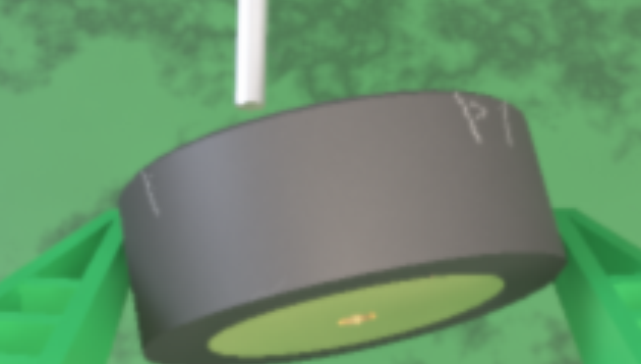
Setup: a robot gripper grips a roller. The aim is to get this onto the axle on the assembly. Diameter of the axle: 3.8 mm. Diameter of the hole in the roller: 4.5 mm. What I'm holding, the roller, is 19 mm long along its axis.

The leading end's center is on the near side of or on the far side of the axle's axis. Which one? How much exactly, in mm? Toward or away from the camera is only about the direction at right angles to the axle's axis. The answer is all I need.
near side, 1.5 mm
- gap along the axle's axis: 8.7 mm
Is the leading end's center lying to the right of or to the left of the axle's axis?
right
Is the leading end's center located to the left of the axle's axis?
no
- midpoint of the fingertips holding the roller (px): (341, 237)
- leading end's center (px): (323, 169)
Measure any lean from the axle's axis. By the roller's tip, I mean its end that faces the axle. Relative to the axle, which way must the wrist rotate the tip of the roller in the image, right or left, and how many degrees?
Right, 12 degrees
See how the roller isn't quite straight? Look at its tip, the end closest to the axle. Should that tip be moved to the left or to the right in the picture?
Right
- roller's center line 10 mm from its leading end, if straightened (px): (324, 247)
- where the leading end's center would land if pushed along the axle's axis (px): (323, 102)
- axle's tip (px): (250, 106)
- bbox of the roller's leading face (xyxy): [116, 87, 525, 232]
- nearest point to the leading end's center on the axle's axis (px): (248, 171)
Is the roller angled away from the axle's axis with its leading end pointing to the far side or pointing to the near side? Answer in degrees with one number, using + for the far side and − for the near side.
1
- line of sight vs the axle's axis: 70 deg
